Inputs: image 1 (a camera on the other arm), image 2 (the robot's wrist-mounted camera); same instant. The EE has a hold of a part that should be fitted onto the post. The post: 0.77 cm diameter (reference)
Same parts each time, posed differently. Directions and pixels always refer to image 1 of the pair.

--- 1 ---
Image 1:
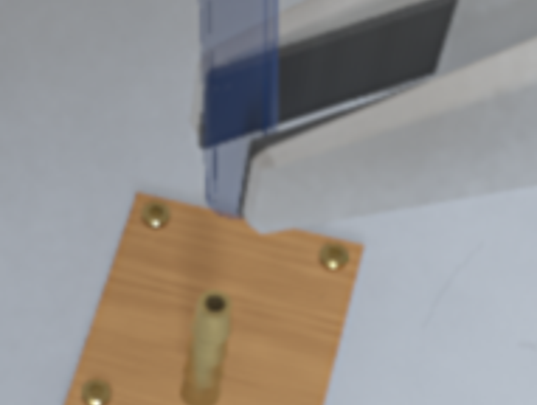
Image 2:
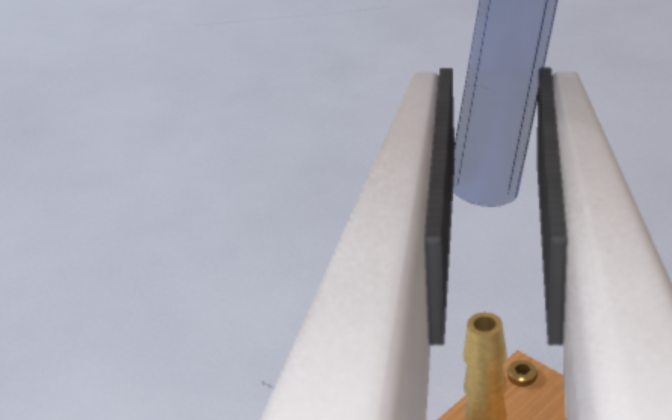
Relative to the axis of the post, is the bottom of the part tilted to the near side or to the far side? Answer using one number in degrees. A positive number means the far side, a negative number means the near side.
-6

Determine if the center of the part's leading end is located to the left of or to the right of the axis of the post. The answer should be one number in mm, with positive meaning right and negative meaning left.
1

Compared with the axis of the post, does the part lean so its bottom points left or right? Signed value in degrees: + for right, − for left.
8

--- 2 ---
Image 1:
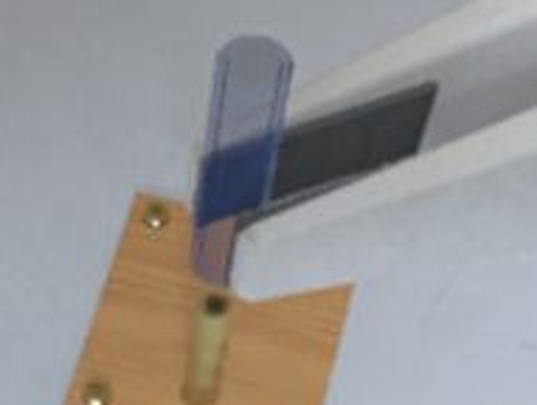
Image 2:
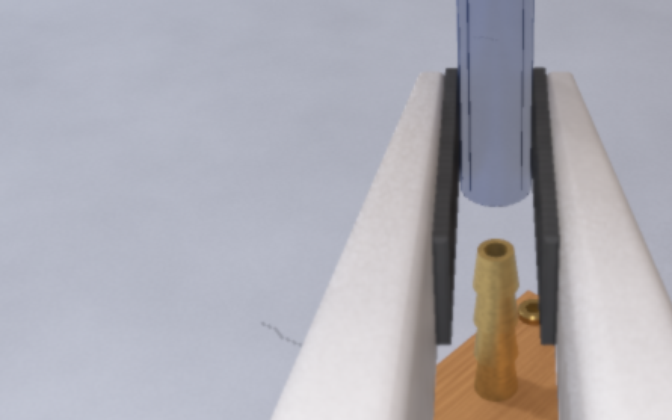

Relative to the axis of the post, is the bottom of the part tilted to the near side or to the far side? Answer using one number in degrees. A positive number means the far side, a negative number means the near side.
0

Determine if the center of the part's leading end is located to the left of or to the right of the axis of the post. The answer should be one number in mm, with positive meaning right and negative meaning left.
0

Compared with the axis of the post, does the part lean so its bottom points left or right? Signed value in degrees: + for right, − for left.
0

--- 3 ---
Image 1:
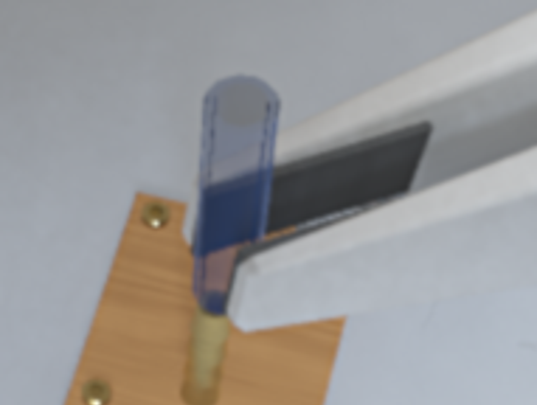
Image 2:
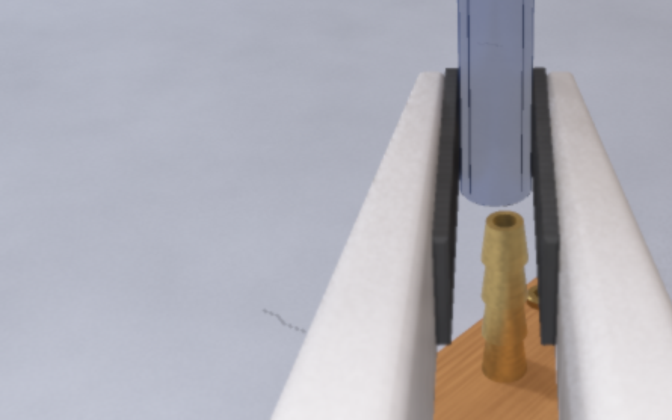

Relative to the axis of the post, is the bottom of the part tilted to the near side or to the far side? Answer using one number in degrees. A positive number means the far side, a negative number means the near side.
2

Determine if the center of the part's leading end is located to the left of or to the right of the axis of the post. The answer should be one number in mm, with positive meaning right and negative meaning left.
1

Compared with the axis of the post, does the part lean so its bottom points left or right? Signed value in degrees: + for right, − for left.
3
